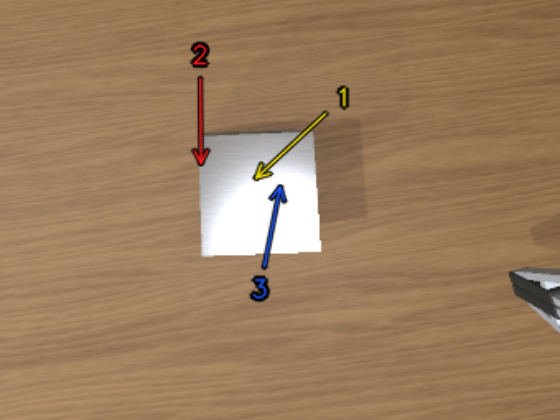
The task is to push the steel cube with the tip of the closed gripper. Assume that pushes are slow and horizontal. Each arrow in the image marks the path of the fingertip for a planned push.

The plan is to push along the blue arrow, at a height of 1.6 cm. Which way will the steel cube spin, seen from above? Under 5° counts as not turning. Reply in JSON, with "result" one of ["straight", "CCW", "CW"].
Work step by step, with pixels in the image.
The push goes from [264, 266] to [280, 186].
In the image, it goes mostly up.
The center of mass is at [253, 185].
The push's line passes right of the center of mass.
Pushing up, right of the center of mass, turns it counterclockwise.
Answer: {"result": "CCW"}
